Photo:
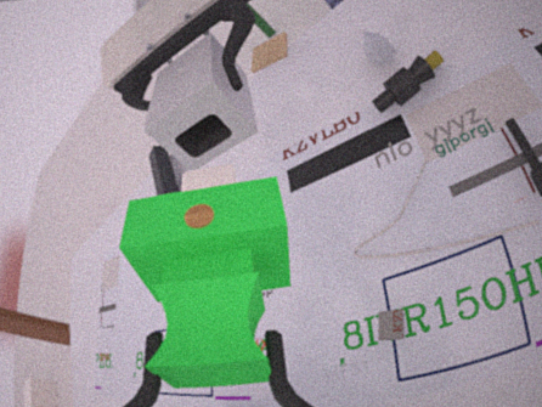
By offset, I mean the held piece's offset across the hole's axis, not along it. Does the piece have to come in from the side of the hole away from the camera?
Yes

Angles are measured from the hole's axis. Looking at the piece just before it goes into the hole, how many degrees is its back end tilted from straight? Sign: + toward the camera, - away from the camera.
+3.2°

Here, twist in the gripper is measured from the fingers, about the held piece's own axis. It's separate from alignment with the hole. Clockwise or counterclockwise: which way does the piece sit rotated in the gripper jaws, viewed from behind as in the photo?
Counterclockwise

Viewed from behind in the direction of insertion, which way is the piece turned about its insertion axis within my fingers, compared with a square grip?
Anticlockwise

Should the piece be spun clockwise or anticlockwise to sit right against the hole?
anticlockwise

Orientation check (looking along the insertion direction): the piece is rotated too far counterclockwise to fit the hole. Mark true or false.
False

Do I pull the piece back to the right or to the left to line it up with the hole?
left
